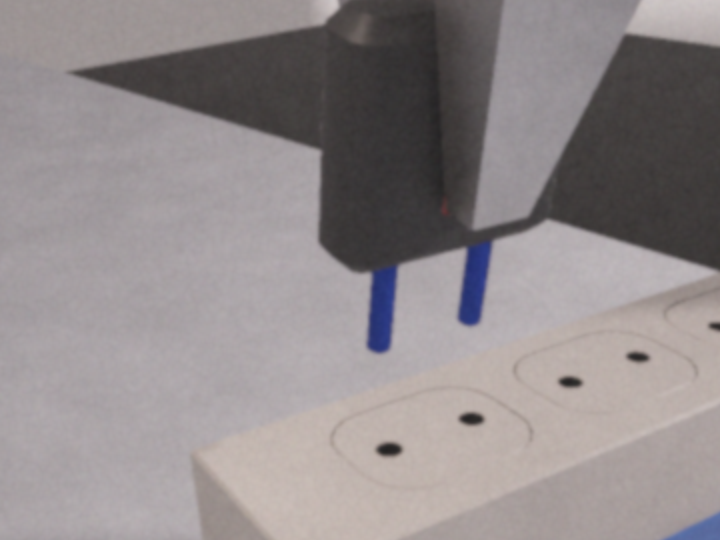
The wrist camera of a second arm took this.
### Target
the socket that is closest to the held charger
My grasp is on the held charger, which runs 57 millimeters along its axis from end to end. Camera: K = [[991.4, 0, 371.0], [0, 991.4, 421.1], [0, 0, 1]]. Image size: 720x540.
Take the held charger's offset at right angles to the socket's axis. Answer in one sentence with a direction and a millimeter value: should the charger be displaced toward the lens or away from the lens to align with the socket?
It should be displaced 1 mm away from the lens.
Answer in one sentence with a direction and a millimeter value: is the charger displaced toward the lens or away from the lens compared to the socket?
It is displaced 1 mm toward the lens.
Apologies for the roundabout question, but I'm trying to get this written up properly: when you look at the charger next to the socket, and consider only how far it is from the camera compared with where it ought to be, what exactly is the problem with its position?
It's too close to the camera
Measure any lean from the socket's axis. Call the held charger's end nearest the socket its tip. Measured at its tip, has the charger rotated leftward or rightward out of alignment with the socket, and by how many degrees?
Leftward, 6°
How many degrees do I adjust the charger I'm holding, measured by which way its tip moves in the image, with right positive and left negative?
6°
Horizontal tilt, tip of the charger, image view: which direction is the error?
Left
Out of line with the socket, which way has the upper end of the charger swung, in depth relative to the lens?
Toward the lens
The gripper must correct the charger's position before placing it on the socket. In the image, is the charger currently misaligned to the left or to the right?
To the left
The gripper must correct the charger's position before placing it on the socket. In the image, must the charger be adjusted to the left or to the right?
To the right
